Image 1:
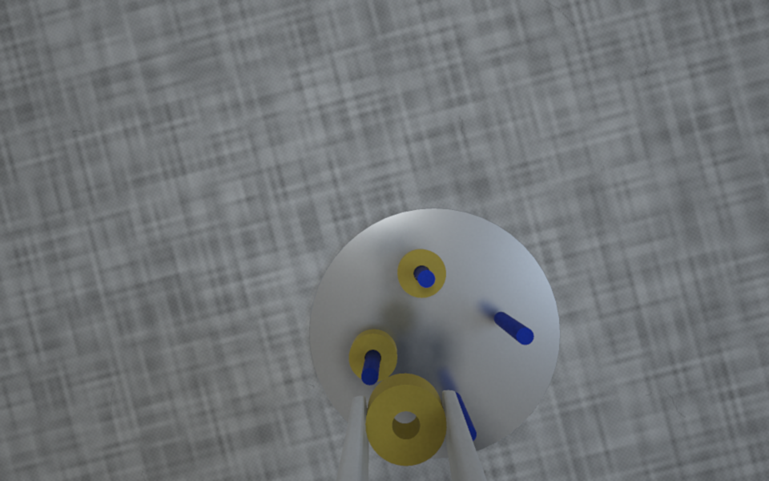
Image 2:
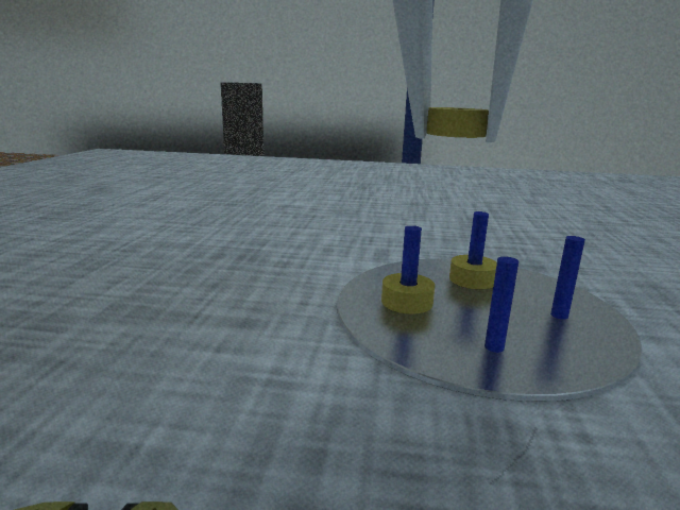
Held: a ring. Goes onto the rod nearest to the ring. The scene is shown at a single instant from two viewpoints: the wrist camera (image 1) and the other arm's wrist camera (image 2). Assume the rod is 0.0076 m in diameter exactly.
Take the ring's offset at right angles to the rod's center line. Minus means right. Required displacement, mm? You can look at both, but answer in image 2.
14.4 mm
